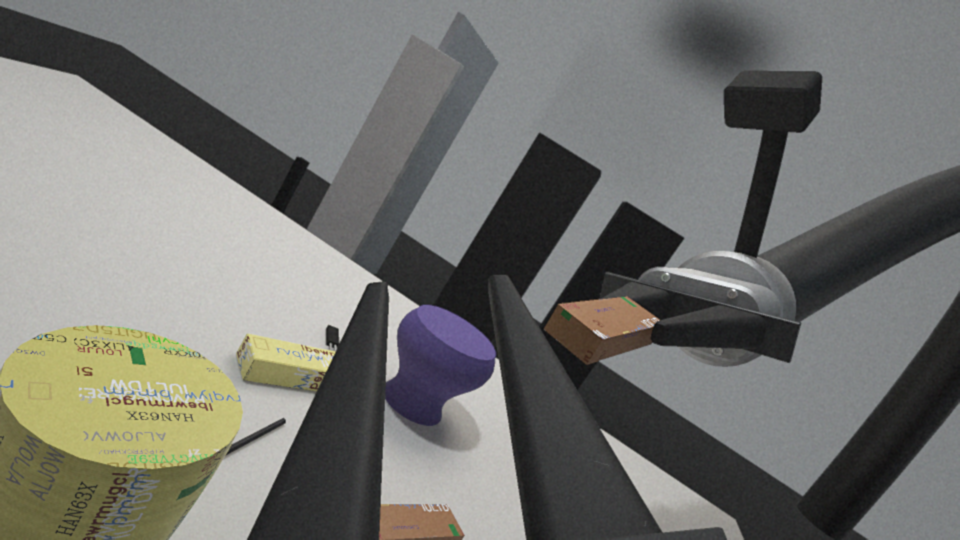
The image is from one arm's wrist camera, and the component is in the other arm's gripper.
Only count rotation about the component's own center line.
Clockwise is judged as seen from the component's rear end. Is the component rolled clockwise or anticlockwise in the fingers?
Anticlockwise
